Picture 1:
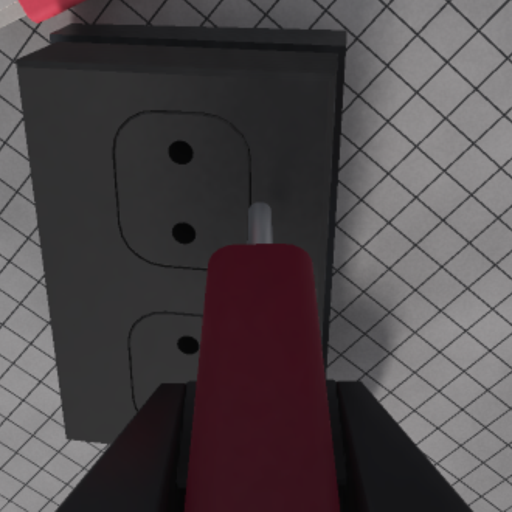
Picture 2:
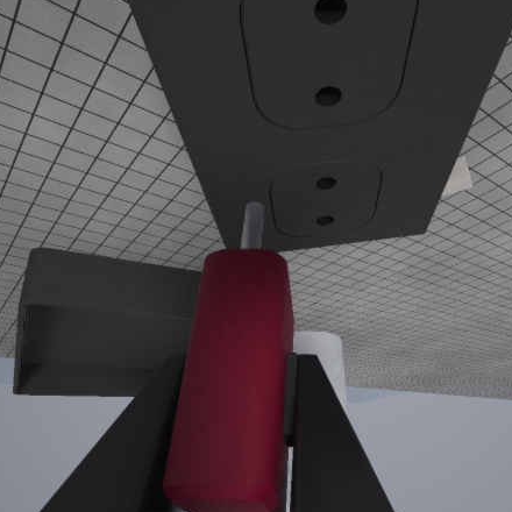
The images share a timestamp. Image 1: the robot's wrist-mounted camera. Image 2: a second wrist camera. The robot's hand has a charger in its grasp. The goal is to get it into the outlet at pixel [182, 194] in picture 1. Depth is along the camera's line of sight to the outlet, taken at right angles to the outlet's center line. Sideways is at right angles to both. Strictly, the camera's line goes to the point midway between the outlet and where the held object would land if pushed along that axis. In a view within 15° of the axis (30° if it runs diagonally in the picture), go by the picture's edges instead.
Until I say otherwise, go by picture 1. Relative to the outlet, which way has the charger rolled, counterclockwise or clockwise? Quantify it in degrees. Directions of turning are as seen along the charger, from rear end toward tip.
0 degrees
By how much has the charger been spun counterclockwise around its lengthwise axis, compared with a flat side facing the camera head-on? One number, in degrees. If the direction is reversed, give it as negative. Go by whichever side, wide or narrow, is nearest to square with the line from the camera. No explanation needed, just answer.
0
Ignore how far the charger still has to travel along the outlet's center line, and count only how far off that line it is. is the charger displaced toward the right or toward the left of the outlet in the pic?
toward the right
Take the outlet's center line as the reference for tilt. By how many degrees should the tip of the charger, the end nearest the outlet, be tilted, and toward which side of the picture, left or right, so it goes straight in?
12° to the right
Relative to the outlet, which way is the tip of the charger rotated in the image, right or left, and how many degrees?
Left, 12 degrees
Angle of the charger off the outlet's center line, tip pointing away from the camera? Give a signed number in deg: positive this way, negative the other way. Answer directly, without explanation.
-7
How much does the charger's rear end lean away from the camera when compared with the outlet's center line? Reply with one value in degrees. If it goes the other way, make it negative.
7
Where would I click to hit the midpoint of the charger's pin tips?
(260, 247)
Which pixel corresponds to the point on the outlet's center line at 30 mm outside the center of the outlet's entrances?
(137, 267)
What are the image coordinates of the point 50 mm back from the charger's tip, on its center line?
(262, 498)
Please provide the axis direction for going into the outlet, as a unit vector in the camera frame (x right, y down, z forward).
[0.13, -0.36, 0.93]
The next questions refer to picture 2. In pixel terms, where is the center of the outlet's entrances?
(325, 203)
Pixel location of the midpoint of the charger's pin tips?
(260, 232)
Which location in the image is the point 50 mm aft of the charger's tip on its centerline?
(239, 434)
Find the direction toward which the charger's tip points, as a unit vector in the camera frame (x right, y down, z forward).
[-0.01, -0.81, 0.58]
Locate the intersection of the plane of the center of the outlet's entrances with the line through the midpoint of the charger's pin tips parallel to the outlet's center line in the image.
(256, 199)
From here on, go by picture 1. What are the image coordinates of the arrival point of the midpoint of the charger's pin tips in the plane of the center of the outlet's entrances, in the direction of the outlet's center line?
(266, 224)
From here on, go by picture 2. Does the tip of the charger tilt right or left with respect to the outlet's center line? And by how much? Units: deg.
Right, 8 degrees
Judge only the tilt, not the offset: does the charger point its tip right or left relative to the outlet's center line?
Right
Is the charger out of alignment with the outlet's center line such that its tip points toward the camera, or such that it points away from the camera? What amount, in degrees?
Away, 11 degrees
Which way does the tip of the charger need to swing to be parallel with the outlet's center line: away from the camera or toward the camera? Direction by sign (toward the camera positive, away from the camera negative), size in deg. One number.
11
